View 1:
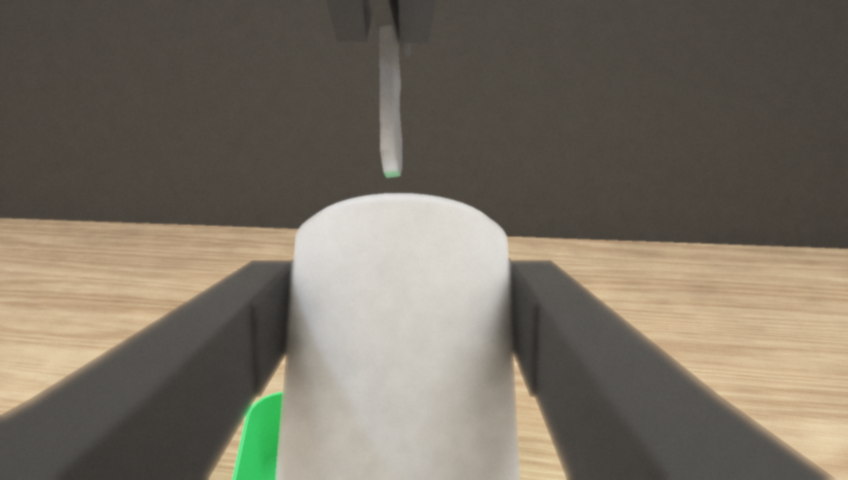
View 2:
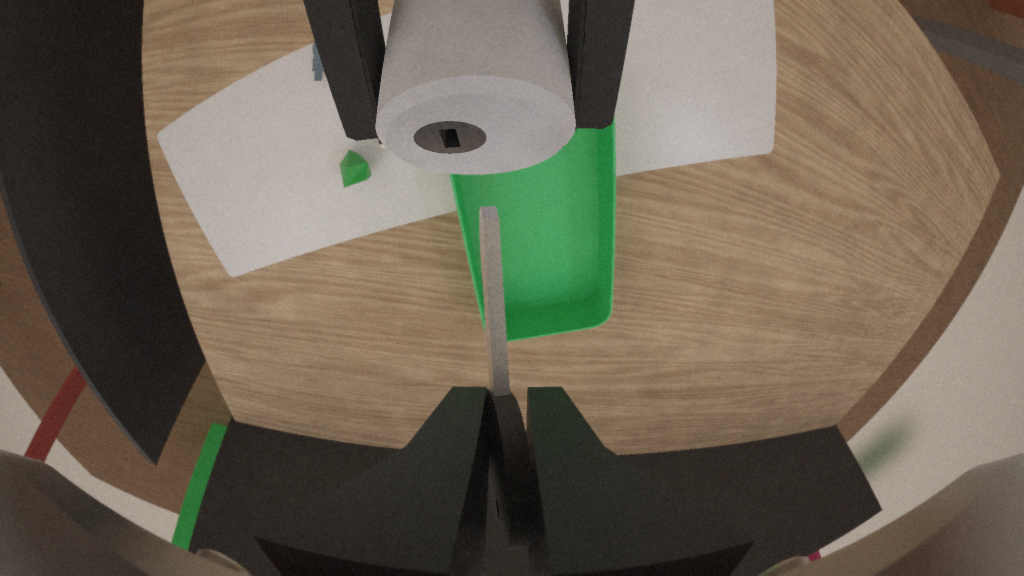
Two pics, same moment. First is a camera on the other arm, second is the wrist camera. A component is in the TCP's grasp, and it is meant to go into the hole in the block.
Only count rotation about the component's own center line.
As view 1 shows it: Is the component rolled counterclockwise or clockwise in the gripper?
Counterclockwise
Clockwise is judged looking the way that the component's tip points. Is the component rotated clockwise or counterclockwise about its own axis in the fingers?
Clockwise
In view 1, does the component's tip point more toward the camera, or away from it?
Toward
